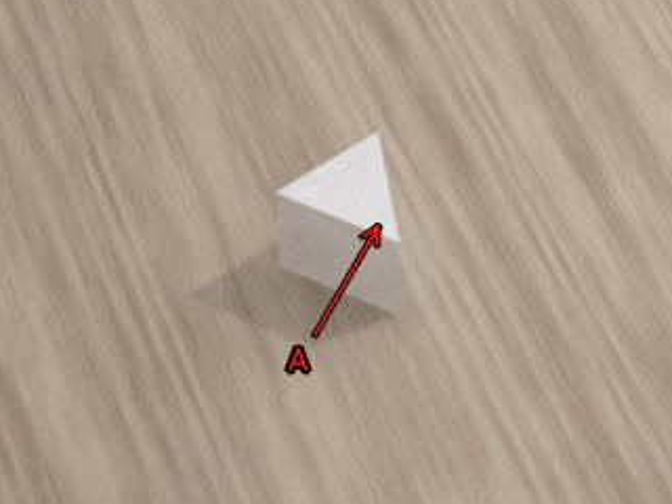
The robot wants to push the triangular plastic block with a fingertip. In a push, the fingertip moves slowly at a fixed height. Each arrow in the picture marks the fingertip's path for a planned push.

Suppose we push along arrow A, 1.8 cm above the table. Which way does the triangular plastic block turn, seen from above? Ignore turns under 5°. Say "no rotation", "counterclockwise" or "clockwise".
counterclockwise
